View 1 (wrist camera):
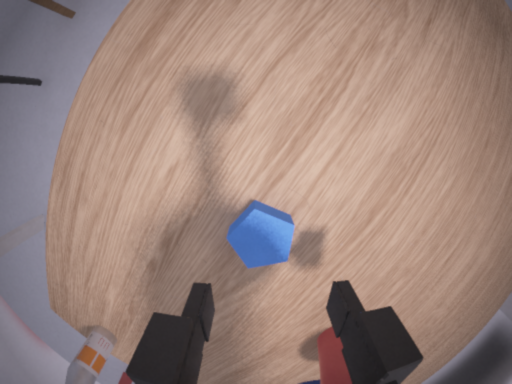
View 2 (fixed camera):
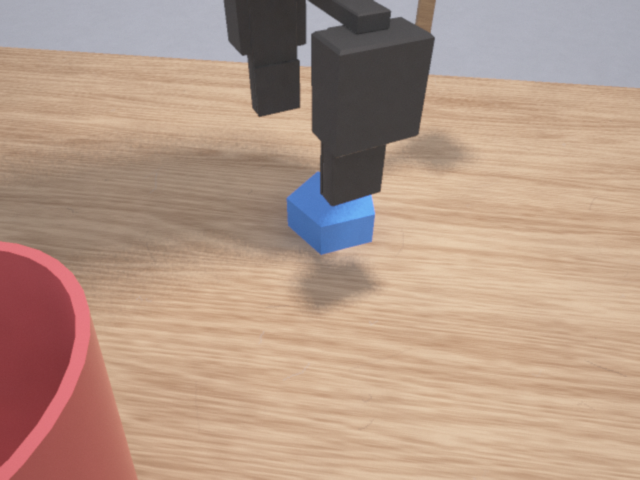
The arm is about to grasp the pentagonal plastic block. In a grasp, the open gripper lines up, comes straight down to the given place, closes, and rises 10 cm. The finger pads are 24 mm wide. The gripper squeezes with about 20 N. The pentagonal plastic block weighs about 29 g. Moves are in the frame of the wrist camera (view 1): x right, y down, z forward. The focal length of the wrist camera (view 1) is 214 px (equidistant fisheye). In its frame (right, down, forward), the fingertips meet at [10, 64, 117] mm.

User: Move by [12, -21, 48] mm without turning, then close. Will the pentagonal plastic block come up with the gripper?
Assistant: No.

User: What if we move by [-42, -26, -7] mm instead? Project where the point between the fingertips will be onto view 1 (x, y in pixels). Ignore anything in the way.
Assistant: [196, 259]

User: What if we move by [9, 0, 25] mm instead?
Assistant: [282, 281]
